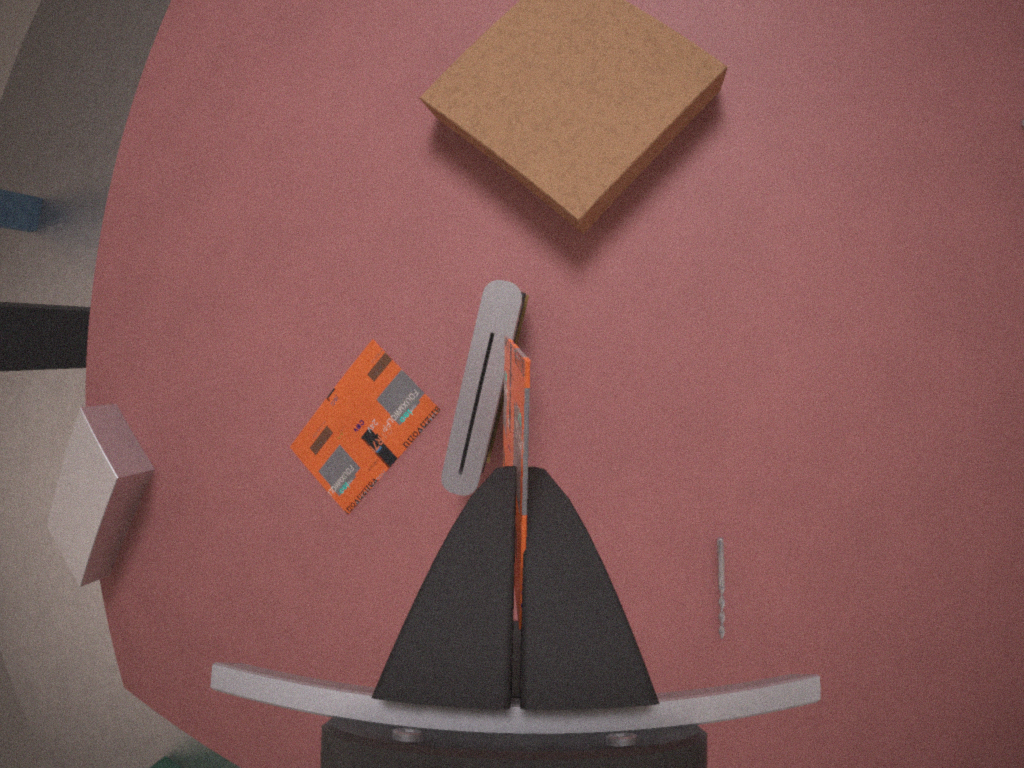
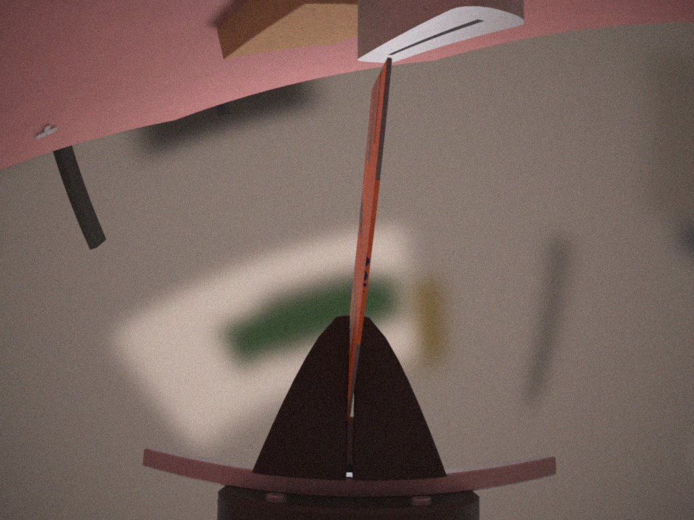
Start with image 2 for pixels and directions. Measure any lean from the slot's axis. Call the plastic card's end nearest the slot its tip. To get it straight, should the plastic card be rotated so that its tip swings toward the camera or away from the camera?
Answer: Toward the camera
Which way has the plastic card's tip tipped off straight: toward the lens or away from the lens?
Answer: Away from the lens, by 3°.
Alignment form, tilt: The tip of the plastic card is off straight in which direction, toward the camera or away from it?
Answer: The tip is off straight by 3° away from the camera.
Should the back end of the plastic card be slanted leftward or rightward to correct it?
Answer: It should be slanted rightward.
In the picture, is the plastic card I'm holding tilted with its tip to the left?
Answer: No
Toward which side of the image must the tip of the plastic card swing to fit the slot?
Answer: Left
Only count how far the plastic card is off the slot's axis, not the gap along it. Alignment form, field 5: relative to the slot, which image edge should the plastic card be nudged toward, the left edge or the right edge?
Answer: Right edge
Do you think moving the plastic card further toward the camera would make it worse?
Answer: Yes
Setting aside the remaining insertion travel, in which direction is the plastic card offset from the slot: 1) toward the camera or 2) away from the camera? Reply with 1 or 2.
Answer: 1
